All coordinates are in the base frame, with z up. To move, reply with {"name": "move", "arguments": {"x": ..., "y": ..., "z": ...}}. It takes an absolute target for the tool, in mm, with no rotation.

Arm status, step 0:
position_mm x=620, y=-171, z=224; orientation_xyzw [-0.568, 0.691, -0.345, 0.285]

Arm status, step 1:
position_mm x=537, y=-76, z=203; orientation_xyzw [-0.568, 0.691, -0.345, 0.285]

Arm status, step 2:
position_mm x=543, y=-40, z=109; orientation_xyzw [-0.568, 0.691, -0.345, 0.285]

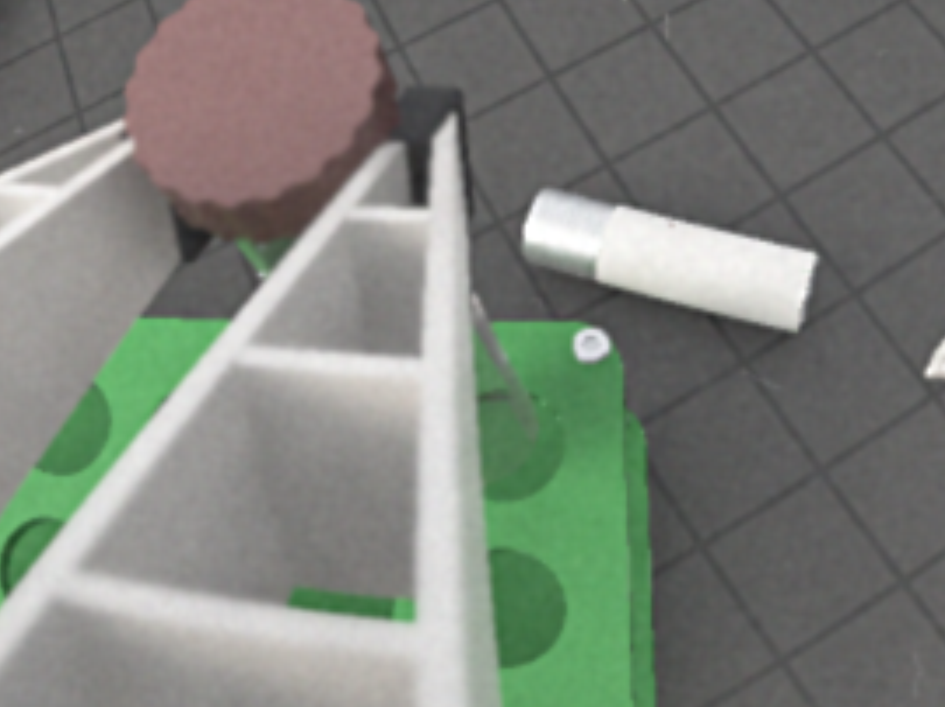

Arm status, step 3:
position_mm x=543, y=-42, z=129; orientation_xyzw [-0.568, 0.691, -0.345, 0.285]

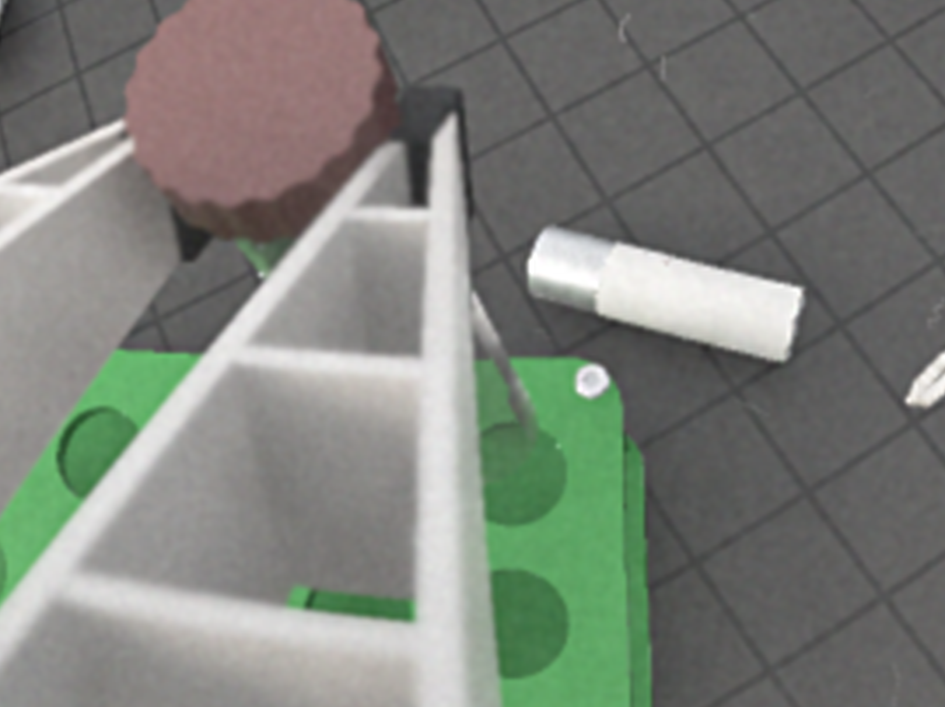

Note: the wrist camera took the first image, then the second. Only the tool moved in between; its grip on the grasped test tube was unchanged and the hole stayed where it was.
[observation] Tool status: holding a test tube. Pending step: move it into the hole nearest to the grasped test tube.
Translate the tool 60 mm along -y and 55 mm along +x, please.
{"name": "move", "arguments": {"x": 598, "y": -102, "z": 129}}
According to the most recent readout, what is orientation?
[-0.568, 0.691, -0.345, 0.285]
